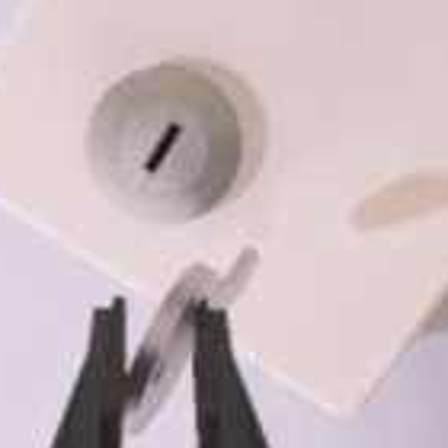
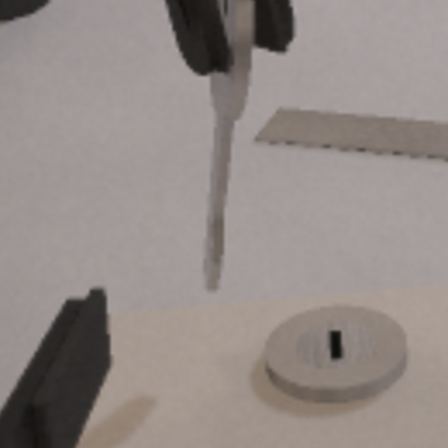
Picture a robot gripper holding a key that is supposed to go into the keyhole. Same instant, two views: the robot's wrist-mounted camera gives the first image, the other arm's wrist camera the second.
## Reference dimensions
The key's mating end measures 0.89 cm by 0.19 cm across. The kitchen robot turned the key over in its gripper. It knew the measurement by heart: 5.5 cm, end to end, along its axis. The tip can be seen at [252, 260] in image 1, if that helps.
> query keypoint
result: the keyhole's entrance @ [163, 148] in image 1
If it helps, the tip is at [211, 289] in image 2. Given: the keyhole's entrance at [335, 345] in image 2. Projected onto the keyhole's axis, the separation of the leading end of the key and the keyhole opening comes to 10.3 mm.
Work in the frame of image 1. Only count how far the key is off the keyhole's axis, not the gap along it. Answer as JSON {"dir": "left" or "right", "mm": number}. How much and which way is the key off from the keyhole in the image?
{"dir": "right", "mm": 15.0}
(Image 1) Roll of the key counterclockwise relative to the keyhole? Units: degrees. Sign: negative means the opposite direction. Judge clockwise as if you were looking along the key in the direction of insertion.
+10
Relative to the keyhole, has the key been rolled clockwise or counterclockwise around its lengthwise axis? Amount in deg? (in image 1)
Counterclockwise, 10°
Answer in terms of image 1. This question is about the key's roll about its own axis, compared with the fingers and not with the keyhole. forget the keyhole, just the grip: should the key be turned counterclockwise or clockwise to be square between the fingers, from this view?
counterclockwise
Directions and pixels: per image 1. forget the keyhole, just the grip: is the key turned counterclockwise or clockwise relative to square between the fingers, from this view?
clockwise
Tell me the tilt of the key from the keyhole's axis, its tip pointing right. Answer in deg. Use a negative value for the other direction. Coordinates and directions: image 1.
+16
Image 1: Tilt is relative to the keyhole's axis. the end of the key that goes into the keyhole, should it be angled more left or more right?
left
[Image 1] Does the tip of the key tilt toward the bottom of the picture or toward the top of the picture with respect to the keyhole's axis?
Up
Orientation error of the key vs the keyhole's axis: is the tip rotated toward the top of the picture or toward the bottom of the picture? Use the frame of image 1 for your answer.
Up
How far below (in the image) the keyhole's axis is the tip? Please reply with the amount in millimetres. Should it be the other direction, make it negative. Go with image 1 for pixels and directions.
+16.9
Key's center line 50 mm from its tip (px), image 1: [151, 366]
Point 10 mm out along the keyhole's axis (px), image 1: [160, 154]
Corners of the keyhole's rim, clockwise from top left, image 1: [172, 120], [183, 128], [154, 175], [142, 167]
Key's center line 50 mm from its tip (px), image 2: [233, 9]
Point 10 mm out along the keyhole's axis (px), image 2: [331, 299]
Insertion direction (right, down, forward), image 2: [0.05, 0.82, 0.57]
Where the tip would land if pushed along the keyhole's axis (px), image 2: [218, 335]
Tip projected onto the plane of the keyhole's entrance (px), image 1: [251, 248]
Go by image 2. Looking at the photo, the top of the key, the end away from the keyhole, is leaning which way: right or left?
right
